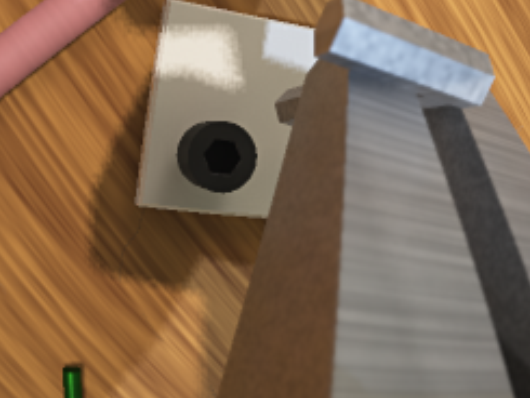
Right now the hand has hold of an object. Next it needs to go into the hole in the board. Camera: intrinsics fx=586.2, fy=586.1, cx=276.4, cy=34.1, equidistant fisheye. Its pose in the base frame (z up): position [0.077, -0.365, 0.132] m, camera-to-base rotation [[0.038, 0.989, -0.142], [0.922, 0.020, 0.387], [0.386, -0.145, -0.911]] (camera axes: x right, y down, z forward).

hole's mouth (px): (223, 157)
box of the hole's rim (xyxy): [205, 139, 240, 174]
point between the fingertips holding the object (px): (389, 65)
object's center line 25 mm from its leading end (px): (354, 95)
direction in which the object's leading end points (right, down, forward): [-0.37, 0.20, 0.91]
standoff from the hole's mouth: 13.1 mm
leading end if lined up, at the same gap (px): (244, 160)
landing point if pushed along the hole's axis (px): (265, 110)
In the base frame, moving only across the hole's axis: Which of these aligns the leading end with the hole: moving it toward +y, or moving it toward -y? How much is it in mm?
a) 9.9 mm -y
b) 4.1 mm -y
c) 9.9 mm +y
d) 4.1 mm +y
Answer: a
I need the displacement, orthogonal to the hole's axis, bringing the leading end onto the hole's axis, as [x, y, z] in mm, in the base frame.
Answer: [9.4, -9.9, 0.0]
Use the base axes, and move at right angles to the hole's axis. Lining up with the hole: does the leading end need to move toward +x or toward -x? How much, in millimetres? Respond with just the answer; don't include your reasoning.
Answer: 9.4 mm +x
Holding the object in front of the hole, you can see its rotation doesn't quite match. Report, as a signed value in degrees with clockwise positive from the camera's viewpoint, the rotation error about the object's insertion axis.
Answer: +8.6 degrees
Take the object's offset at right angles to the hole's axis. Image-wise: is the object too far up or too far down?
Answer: Too far up
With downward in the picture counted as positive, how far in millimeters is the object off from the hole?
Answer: -10.1 mm
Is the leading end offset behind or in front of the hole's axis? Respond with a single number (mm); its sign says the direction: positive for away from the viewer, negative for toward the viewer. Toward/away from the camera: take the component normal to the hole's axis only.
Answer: +9.2
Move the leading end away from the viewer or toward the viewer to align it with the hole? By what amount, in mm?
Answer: 9.2 mm toward
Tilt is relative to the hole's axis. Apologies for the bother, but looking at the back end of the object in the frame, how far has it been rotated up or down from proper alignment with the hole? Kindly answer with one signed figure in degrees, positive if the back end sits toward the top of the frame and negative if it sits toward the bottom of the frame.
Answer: +3.1°
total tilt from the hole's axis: 3.2°
